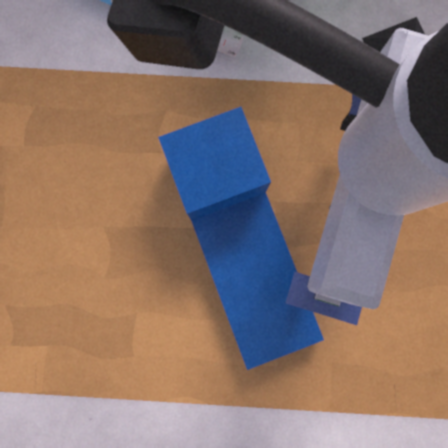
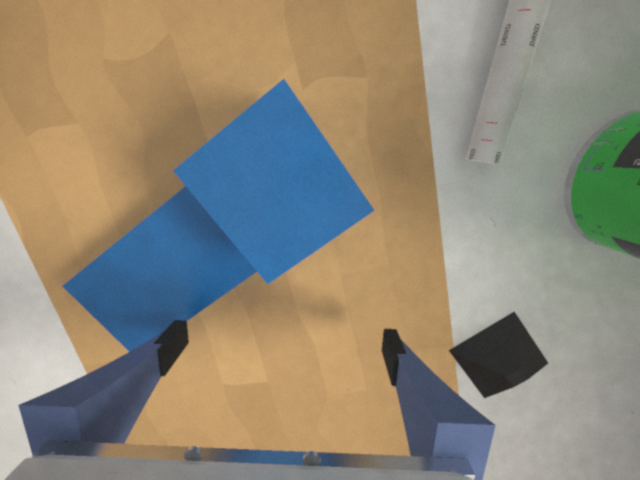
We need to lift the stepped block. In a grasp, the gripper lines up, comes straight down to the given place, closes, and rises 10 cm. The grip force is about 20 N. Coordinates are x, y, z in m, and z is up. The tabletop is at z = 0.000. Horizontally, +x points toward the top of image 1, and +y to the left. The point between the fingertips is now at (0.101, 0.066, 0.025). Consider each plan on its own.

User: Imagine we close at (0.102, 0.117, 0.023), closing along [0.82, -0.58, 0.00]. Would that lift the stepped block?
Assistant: No.

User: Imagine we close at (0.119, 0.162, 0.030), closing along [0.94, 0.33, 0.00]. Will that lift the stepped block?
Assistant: Yes.

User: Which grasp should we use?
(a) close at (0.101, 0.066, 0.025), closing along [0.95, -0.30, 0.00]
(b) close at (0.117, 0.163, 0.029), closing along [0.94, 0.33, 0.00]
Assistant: (b)
